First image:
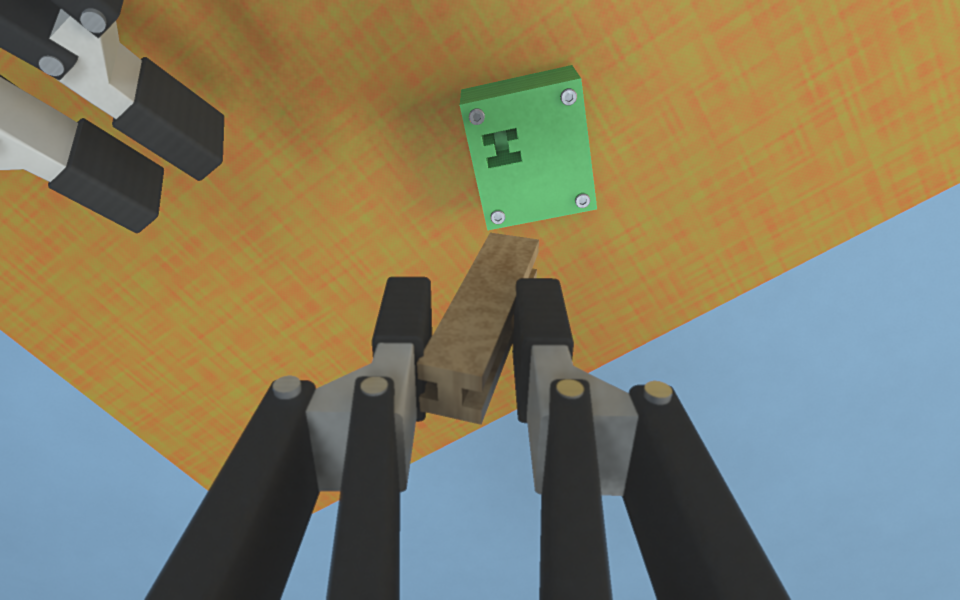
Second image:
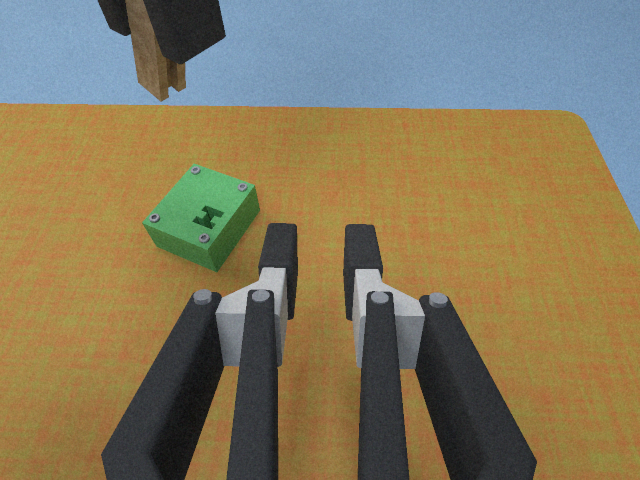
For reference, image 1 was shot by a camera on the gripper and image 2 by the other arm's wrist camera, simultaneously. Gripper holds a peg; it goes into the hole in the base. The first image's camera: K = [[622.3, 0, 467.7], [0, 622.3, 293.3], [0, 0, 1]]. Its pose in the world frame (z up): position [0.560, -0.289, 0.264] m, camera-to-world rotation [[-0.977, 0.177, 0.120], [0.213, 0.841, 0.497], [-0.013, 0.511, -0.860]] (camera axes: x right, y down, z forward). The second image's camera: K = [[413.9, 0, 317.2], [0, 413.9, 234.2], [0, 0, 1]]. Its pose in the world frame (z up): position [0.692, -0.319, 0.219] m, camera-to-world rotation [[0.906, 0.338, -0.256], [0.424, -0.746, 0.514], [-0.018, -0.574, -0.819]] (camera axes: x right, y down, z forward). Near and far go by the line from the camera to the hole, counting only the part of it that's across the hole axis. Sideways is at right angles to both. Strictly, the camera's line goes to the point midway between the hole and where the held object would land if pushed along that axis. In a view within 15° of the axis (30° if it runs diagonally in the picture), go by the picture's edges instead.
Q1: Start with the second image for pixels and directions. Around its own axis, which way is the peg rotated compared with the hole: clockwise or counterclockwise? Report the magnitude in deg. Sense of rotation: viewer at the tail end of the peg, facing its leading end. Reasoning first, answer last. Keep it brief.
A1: Across its leading end, its midline runs from (149, 92) to (174, 78)
Matched to the hole, that would run from (152, 94) to (172, 76)
So it's rolled about 13° clockwise
Final answer: clockwise, 13 degrees

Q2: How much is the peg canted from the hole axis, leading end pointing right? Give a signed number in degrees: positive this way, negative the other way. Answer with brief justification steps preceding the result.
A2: Leading end at (162, 85)
10 mm back along its center line: (160, 66)
If it were straight, that would be at (154, 63)
The difference has a component of 5.1 px right
At about 2.58 px/mm, that's 5.1 / 2.58 = 2.0 mm
Its tail end leans asin(2.0 / 10) = 12° that way, so its leading end points left
Final answer: -12

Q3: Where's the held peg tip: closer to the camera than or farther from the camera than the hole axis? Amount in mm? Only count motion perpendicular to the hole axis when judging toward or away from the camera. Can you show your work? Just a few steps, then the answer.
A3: The second image: leading end at (162, 85), hole at (208, 216)
The first image: leading end at (513, 257), hole at (501, 148)
Let g be the gap along the axis, d the offset away from the second image's camera, and s the offset to the right in the second image
s ≈ 1.6 mm
In the second image it looks 58.1 mm out along the axis: 0.65 g + 0.76 d = 58.1
In the first image it looks 0.0 mm across the axis (right is positive): 0.81 d - 0.59 s = 0.0
Solving: g = 88.0 mm, d = 1.2 mm
Final answer: farther, 1.2 mm

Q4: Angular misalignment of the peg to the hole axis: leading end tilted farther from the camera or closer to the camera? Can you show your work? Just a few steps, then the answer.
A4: Leading end at (162, 85)
10 mm back along its center line: (160, 66)
If it were straight, that would be at (154, 63)
The difference has a component of 3.0 px closer to the camera
At about 1.41 px/mm, that's 3.0 / 1.41 = 2.1 mm
Its tail end leans asin(2.1 / 10) = 12° that way, so its leading end points farther from the camera
Final answer: farther
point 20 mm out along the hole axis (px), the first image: (503, 165)
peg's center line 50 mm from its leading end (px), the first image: (457, 379)
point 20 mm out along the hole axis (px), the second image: (200, 194)
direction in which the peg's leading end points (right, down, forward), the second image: [-0.25, 0.46, 0.85]
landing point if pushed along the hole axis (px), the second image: (210, 214)
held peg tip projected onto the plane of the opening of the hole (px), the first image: (502, 153)

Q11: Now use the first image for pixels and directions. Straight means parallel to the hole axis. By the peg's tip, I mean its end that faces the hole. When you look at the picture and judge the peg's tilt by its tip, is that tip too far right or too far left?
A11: The tip is too far right.
